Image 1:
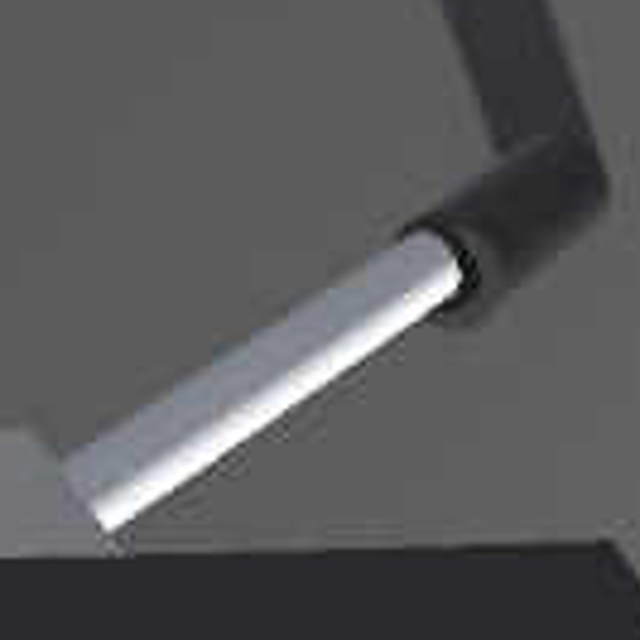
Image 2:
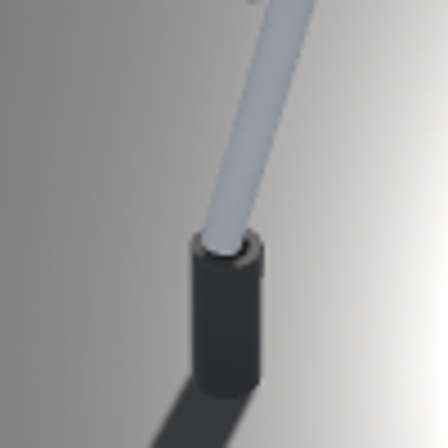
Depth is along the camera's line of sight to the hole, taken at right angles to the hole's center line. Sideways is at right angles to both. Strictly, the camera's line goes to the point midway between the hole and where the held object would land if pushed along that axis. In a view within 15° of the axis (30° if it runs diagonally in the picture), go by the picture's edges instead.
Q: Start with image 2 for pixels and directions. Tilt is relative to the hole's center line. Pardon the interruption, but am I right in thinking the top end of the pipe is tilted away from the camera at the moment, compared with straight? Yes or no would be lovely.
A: No

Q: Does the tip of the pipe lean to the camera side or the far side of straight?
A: It leans to the far side, by 2°.

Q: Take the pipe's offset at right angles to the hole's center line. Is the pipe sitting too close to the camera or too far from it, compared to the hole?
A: Too close

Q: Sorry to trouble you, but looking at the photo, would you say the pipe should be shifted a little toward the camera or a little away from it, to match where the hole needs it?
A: away

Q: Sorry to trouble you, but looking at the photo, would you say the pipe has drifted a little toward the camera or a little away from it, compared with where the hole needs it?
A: toward

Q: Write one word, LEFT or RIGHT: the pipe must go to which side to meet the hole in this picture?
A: RIGHT

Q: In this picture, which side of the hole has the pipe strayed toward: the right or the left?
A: It has strayed toward the left.

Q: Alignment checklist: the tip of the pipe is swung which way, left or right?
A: left

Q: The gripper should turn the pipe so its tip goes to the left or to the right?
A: So the tip goes to the right.

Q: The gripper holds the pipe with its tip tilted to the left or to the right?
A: The tip is tilted to the left.
